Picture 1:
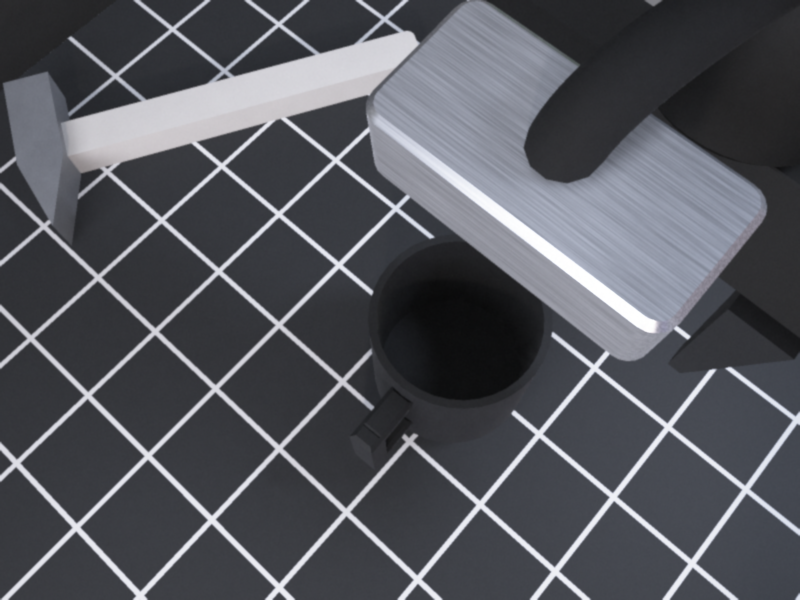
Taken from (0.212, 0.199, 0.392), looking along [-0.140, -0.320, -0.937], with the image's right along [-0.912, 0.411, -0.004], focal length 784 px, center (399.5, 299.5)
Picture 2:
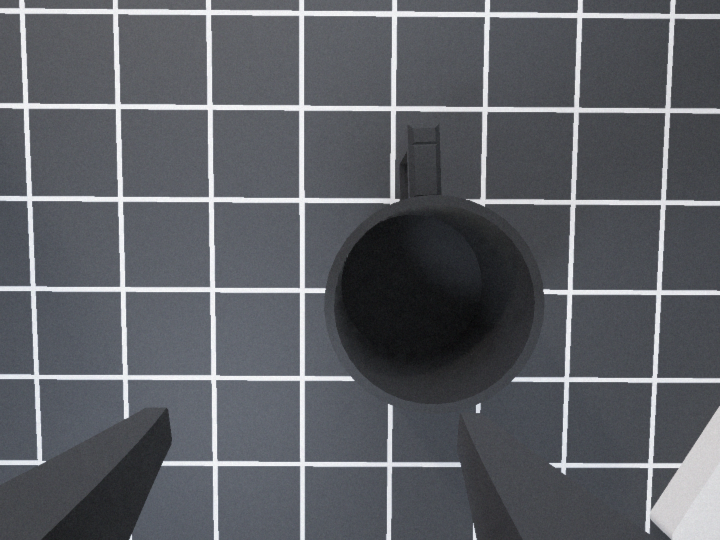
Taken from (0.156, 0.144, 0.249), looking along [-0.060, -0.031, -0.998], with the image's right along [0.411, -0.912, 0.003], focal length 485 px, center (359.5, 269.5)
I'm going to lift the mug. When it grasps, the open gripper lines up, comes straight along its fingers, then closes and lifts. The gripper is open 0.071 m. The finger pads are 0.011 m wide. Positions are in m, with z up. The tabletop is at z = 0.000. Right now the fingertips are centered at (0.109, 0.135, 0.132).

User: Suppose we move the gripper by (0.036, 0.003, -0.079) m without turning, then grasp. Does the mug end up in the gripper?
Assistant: Yes

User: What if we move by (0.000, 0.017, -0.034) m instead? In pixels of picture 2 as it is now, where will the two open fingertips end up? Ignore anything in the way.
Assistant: (161, 360) and (386, 364)

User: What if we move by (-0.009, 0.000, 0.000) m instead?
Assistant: (156, 456) and (443, 461)

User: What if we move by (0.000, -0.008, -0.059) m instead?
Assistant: (252, 371) and (445, 374)

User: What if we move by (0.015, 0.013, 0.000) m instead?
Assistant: (144, 347) and (435, 352)
